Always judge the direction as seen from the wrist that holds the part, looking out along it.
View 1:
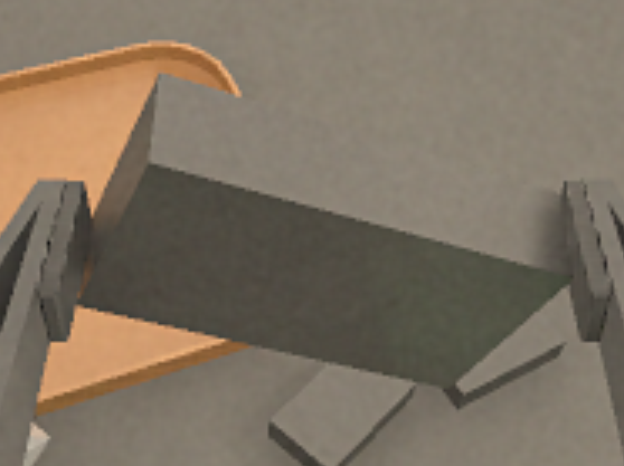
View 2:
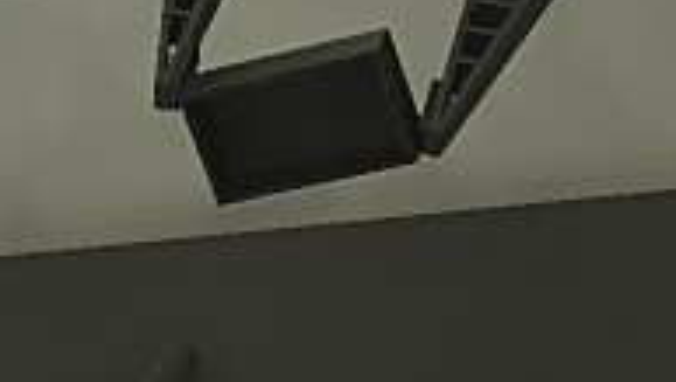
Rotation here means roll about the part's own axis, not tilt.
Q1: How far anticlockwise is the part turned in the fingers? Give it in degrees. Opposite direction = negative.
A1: -24

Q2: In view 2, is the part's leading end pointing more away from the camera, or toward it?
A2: toward

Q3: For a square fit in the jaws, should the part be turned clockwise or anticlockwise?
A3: anticlockwise
